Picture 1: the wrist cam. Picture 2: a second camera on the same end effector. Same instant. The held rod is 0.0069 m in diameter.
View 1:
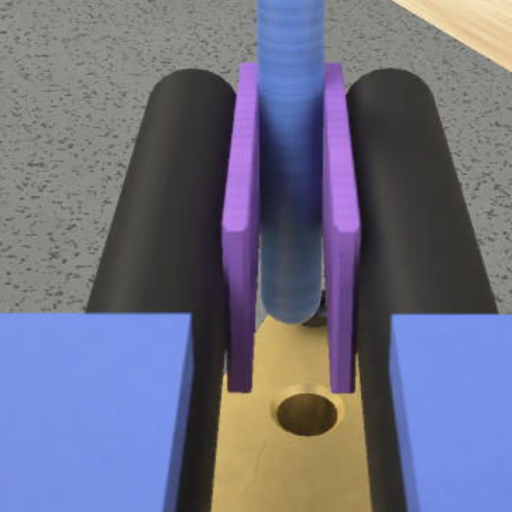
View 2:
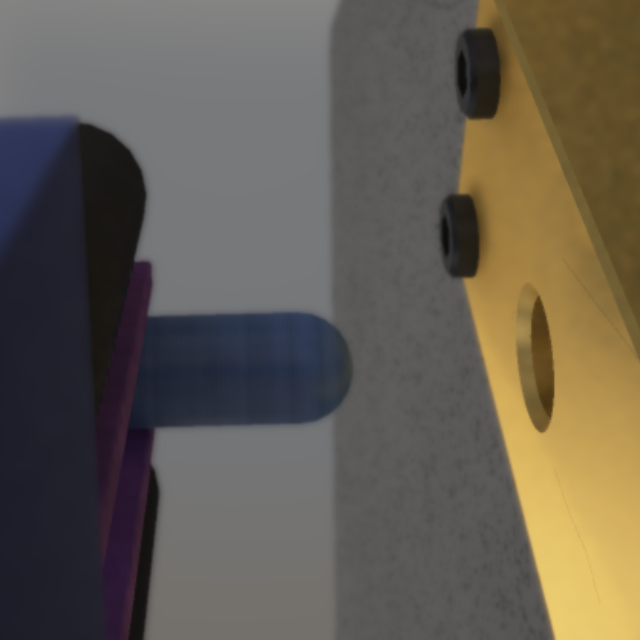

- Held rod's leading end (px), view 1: (291, 318)
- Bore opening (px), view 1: (307, 409)
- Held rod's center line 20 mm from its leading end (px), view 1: (291, 165)
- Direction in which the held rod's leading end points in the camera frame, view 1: [0.01, 0.91, 0.42]
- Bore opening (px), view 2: (533, 356)
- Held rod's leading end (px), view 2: (352, 365)
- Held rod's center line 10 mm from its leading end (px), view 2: (193, 369)
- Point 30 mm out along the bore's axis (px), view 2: (31, 369)
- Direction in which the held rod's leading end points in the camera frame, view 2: [1.00, -0.03, -0.01]
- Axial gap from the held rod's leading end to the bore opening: 10.5 mm
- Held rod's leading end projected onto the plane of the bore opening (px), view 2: (519, 361)
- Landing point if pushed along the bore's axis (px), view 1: (291, 390)
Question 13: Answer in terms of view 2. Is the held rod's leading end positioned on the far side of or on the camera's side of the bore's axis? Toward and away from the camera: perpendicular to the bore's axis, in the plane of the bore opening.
Far side
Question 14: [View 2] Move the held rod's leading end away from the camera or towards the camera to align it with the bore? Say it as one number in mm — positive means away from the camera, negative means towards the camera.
-3.7
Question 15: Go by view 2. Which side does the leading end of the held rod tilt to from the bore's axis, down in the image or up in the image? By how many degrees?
0.0 degrees
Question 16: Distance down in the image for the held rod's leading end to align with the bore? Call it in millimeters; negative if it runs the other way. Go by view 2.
-0.3
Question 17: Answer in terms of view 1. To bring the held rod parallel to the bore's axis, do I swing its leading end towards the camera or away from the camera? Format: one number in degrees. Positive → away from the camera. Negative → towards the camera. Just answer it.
0.0
